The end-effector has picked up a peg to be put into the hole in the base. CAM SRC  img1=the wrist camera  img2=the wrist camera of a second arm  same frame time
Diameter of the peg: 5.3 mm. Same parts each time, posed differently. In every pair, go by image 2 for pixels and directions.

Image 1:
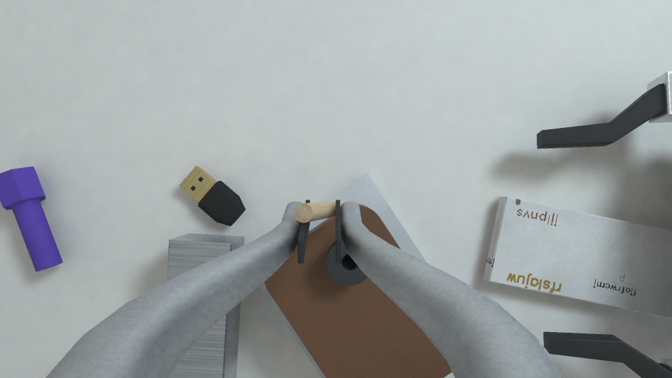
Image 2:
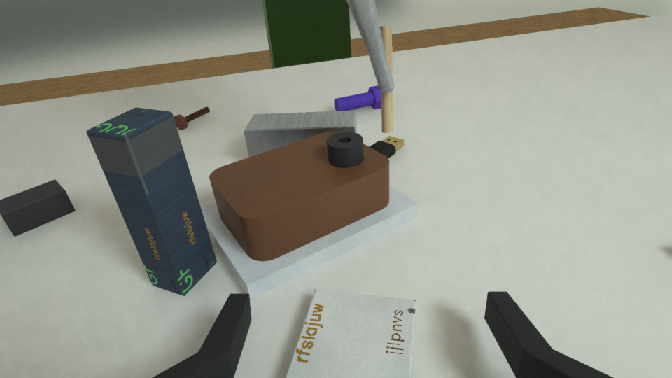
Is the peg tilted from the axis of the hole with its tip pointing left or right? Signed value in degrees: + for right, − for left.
-0.1
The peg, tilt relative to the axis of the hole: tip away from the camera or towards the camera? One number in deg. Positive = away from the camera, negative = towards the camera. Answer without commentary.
-14.1
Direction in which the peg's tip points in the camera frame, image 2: [0.05, 0.95, 0.31]
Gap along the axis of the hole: 1.5 mm

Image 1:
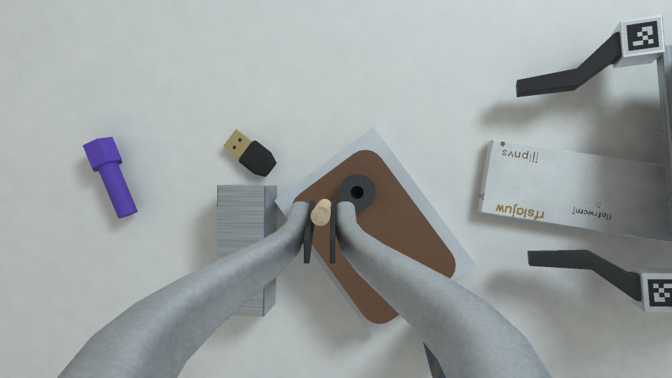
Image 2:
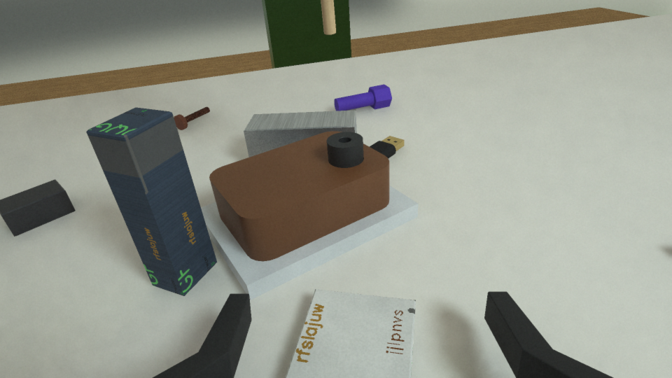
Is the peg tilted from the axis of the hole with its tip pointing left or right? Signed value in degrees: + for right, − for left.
0.9
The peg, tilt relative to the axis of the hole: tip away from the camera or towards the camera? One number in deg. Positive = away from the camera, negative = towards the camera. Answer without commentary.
5.5
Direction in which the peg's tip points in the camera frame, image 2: [0.08, 0.79, 0.61]
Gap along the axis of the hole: 46.9 mm
